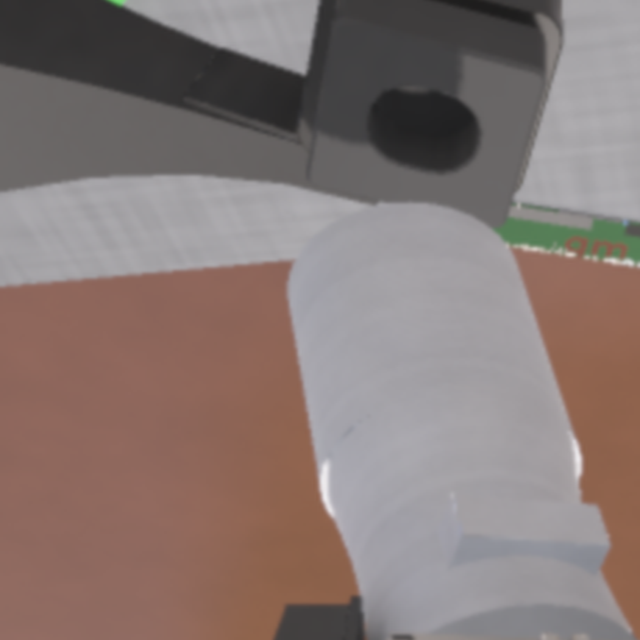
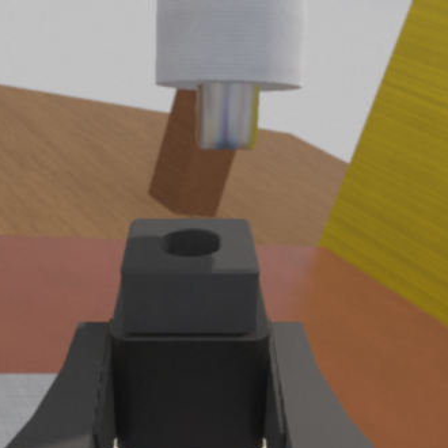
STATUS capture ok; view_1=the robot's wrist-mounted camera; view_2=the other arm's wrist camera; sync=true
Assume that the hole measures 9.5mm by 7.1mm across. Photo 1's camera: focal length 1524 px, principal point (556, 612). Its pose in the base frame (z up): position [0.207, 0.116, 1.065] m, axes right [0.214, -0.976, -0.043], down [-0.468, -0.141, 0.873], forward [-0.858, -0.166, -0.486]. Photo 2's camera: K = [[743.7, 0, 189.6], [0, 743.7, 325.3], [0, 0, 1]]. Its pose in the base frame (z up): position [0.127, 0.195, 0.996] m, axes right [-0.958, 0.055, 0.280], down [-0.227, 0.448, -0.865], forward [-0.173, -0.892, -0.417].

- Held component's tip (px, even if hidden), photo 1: (393, 240)
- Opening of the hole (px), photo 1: (423, 130)
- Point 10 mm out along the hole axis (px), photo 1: (418, 191)
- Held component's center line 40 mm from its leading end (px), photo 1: (486, 611)
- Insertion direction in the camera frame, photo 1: [-0.02, -0.71, 0.71]
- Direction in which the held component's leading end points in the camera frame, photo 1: [-0.22, -0.75, 0.63]
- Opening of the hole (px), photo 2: (190, 241)
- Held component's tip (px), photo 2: (225, 148)
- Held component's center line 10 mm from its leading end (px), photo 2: (229, 53)
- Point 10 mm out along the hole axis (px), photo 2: (190, 158)
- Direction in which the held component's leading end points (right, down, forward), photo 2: [-0.03, 0.97, 0.25]
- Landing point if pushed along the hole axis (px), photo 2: (223, 244)
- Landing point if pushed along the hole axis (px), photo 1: (400, 169)
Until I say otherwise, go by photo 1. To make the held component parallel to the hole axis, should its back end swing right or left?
Left
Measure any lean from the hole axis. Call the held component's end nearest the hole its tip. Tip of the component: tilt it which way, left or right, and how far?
12.1° to the right
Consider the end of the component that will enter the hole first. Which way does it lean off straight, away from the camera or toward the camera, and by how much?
Toward the camera, 3.0°
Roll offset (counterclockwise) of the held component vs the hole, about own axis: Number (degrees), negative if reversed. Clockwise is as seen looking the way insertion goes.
-1.8
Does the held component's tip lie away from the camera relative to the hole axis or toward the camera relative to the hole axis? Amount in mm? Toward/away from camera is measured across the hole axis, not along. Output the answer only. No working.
Away, 3.8 mm
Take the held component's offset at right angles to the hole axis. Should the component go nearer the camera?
Yes
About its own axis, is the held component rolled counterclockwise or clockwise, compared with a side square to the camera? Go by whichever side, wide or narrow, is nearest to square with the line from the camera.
Clockwise
